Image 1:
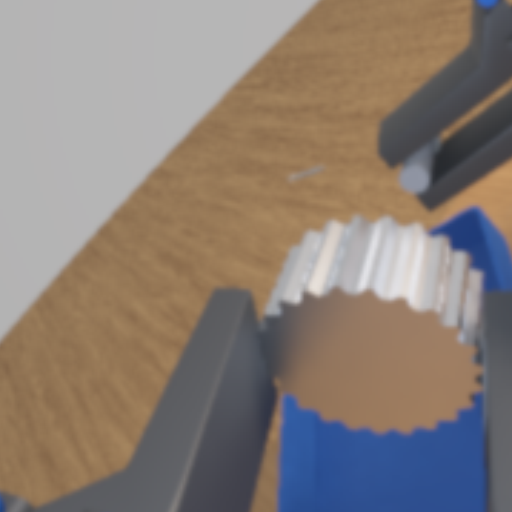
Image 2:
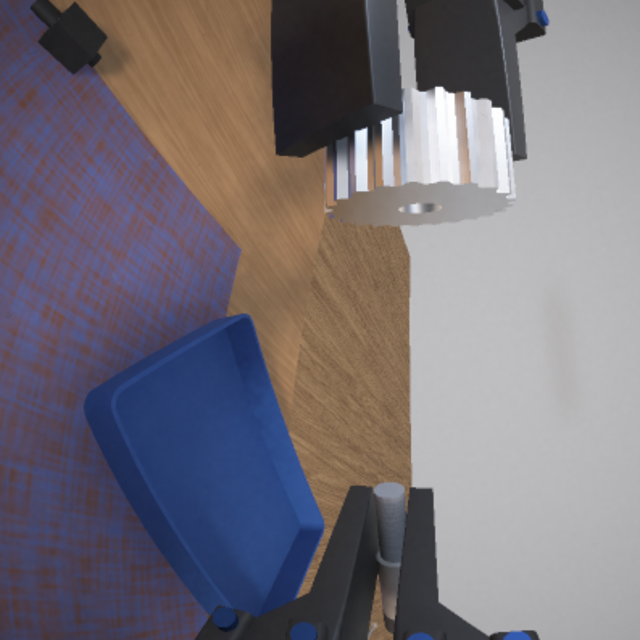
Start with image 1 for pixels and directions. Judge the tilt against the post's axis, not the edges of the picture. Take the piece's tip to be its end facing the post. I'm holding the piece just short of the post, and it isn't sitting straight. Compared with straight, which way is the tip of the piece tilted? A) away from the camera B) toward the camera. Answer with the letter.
B
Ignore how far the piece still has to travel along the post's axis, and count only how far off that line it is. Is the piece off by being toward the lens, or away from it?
Toward the lens, 12.6 mm.
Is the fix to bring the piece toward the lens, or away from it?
Away from the lens, 12.6 mm.
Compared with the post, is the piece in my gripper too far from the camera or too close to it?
It's too close to the camera.
